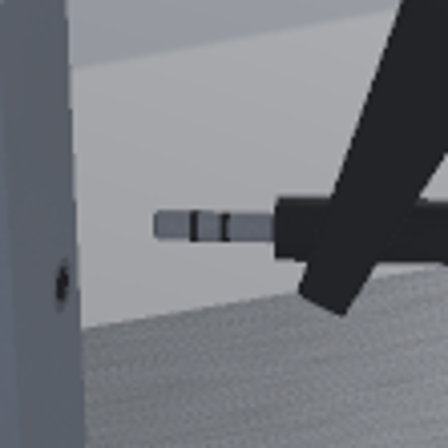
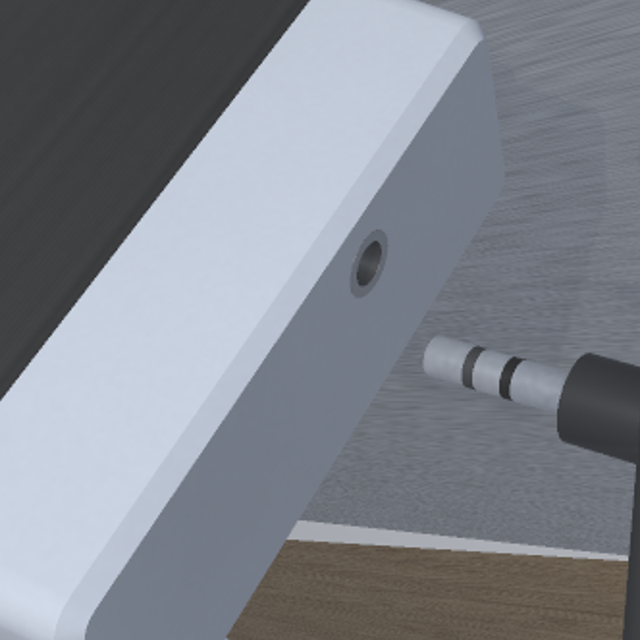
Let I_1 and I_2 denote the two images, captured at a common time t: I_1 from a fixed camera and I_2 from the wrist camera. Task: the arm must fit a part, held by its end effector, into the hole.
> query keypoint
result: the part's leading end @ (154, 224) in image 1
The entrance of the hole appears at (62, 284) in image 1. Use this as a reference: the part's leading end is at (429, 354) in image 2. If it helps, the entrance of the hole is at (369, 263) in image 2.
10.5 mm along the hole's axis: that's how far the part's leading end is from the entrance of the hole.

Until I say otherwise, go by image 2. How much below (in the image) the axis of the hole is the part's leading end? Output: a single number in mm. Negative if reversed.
+5.4
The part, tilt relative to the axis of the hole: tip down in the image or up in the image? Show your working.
Tip at (429, 354)
10 mm back along its center line: (534, 385)
If it were straight, that would be at (537, 396)
The difference has a component of 10.1 px up in the image
At about 12.32 px/mm, that's 10.1 / 12.32 = 0.8 mm
Its rear end leans asin(0.8 / 10) = 5° that way, so its tip points down in the image
Answer: down
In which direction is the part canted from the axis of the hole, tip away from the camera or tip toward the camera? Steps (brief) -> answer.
If it were straight, the part would be seen about 70° from end-on
It's seen about 61° from end-on
Its rear end leans 70 - 61 = 9° toward the camera, so its tip points away from the camera
Answer: away
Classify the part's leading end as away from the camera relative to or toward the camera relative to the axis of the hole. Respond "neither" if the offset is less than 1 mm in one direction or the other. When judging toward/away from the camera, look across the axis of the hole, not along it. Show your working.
Image 2: tip at (429, 354), hole at (369, 263)
Image 1: tip at (154, 224), hole at (62, 284)
Let g be the gap along the axis, d the offset away from image 2's camera, and s the offset downward in image 2
s ≈ 5.4 mm
In image 2 it looks 7.2 mm out along the axis: 0.91 g + 0.41 d - 0.01 s = 7.2
In image 1 it looks -7.9 mm across the axis (down is positive): 0.81 d - 0.59 s = -7.9
Solving: g = 10.6 mm, d = -5.8 mm
Answer: toward
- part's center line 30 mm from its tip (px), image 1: (418, 231)
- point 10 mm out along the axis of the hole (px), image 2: (468, 301)
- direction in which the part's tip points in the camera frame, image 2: [-0.90, -0.27, 0.35]
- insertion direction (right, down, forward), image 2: [-0.91, -0.36, 0.20]
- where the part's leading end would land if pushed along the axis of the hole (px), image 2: (320, 311)
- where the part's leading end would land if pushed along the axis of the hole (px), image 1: (66, 216)
